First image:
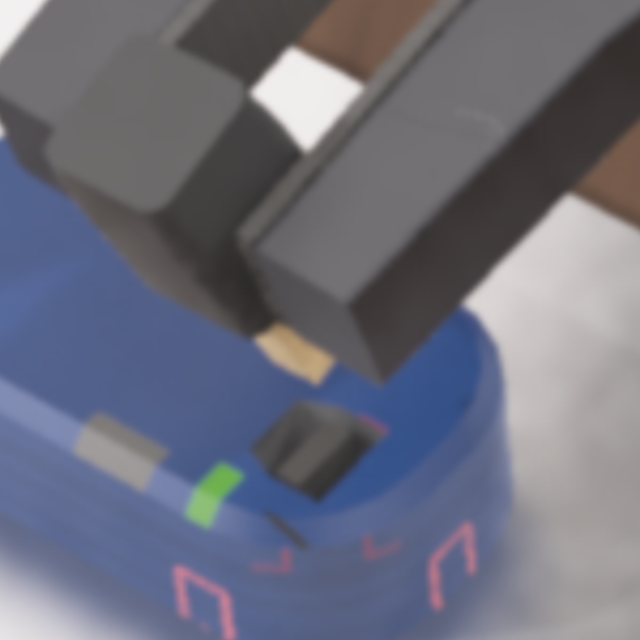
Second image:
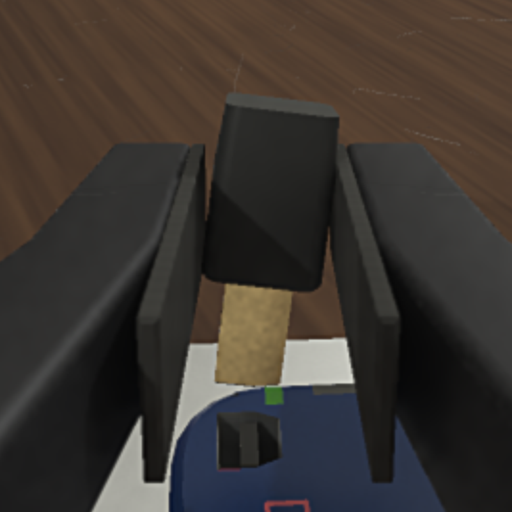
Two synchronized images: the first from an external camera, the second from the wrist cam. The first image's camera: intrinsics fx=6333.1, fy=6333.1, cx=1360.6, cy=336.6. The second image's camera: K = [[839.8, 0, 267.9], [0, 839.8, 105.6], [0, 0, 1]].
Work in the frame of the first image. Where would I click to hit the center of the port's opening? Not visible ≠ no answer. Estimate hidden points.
(312, 445)
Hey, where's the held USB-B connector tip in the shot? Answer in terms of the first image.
(314, 324)
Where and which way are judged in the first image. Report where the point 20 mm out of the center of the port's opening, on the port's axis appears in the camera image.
(292, 272)
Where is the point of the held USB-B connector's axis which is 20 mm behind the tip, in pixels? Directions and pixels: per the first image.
(206, 195)
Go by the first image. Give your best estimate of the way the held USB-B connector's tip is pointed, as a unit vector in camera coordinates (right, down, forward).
[0.25, 0.47, 0.85]
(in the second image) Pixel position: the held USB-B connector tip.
(247, 371)
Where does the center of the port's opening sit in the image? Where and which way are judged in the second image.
(248, 438)
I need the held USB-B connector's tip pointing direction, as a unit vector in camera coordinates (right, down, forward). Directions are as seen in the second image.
[-0.12, 0.98, 0.12]
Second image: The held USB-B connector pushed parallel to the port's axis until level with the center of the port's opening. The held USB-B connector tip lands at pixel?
(249, 449)
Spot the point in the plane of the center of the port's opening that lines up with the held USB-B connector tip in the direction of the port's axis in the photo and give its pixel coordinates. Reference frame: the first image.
(326, 432)
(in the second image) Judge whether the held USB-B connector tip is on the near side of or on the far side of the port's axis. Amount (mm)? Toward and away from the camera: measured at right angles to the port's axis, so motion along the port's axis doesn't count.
near side, 1.6 mm
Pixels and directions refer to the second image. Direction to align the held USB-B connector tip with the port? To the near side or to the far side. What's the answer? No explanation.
far side
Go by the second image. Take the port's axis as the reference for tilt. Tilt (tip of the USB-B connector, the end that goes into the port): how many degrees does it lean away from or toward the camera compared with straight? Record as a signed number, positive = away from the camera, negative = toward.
-20°
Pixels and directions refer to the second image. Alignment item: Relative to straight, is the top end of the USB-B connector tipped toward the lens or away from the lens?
The top end is tipped 20° away from the lens.
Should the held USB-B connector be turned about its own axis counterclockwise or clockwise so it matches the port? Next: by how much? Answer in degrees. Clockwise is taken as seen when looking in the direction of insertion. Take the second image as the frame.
counterclockwise, 3°
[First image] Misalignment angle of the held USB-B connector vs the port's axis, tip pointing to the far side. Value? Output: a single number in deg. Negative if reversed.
9
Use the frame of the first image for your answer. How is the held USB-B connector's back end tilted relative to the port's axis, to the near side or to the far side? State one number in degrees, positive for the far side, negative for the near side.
-9
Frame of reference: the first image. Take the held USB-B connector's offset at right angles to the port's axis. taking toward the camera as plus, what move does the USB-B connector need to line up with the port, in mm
+1.2 mm
